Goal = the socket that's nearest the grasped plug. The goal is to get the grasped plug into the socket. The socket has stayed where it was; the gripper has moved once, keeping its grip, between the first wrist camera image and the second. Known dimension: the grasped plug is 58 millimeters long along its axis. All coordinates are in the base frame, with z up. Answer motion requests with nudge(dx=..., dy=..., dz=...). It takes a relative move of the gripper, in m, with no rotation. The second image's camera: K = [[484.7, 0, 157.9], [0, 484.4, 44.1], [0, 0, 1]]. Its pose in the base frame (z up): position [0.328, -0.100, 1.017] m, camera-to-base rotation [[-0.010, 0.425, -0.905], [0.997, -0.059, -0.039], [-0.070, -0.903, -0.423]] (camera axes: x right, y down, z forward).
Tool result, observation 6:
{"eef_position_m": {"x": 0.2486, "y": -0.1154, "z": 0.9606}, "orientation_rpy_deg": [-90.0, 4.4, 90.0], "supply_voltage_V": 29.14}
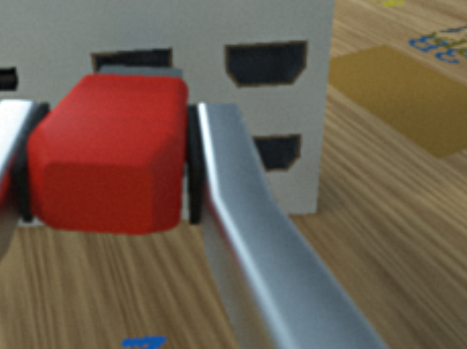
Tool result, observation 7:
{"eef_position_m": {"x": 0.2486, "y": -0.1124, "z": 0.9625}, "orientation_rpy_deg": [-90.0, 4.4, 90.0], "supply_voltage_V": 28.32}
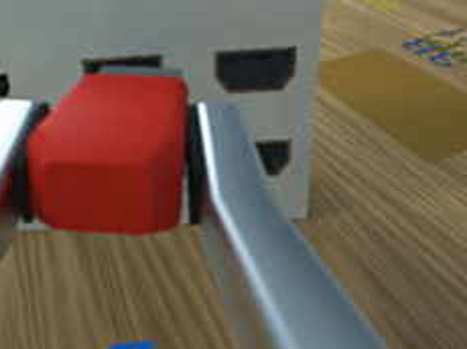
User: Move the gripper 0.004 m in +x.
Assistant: nudge(dx=0.0040, dy=0.0000, dz=0.0000)
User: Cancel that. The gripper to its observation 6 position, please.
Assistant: nudge(dx=0.0000, dy=-0.0030, dz=-0.0019)
